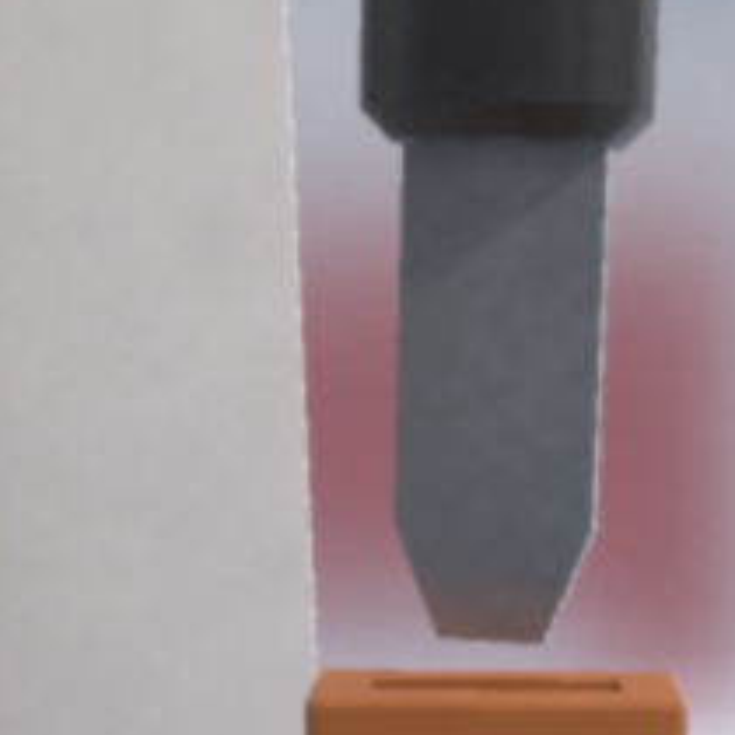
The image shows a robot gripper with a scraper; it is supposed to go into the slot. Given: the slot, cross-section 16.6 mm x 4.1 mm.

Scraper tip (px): x=490, y=640
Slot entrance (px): x=495, y=684
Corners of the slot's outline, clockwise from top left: x=372, y=678, x=618, y=680, x=622, y=691, x=369, y=689
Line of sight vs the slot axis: 80°
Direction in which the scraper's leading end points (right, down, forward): [-0.03, 0.98, 0.19]
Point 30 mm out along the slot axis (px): x=500, y=218
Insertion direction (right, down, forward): [-0.01, 0.98, 0.21]
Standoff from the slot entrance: 2 mm
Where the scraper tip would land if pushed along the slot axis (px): x=490, y=664

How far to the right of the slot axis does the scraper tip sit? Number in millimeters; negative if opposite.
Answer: 0

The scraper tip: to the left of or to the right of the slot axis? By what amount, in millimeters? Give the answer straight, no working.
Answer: 0 mm

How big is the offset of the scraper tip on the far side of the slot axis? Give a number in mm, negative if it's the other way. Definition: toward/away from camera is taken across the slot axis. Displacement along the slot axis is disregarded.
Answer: +8

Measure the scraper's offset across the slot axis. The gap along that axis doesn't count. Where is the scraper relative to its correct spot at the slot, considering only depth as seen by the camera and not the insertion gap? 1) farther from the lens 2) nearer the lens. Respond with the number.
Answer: 1

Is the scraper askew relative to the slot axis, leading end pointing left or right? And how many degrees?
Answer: Left, 1°

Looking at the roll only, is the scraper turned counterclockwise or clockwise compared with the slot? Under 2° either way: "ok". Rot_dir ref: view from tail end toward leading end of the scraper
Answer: Clockwise
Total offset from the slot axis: 8 mm
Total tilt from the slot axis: 2°
